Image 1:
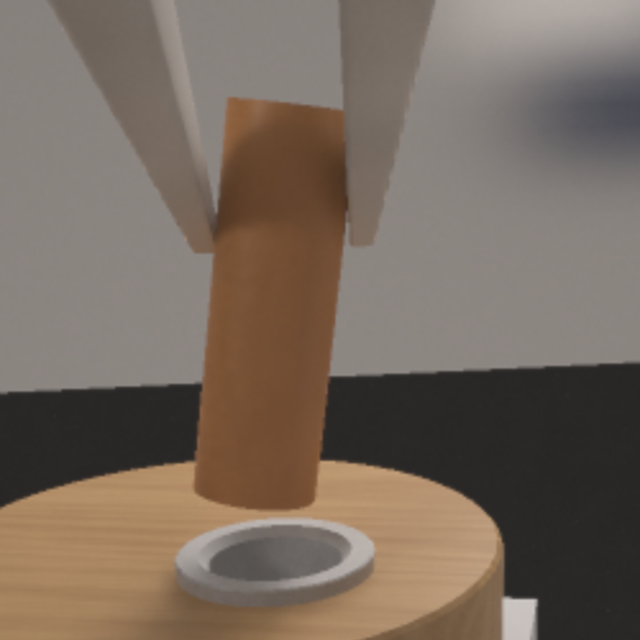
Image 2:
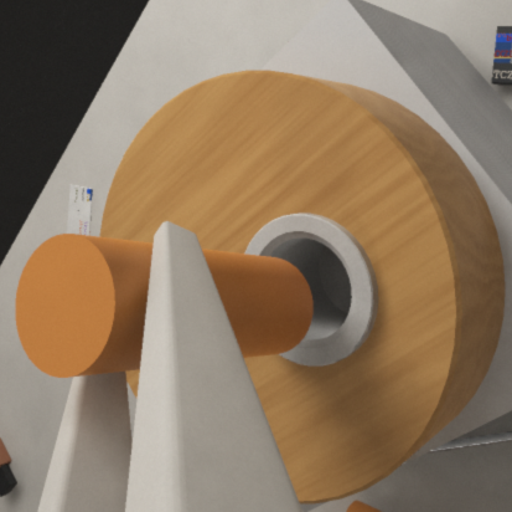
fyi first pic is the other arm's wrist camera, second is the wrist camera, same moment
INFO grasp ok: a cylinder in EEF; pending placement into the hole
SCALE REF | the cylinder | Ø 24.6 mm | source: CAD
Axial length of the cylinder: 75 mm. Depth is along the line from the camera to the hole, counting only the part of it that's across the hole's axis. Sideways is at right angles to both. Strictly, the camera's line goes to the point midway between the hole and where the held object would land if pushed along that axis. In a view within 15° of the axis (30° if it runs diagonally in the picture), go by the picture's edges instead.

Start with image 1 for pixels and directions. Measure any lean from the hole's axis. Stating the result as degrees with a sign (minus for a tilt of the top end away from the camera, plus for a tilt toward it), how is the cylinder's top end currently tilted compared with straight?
-3°
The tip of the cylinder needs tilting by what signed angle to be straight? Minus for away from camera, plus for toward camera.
-3°
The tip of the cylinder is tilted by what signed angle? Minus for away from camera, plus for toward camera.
+3°
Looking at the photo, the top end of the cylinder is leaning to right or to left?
right
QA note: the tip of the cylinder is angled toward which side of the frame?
Left
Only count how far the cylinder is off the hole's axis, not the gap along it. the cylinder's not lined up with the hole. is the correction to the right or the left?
to the right
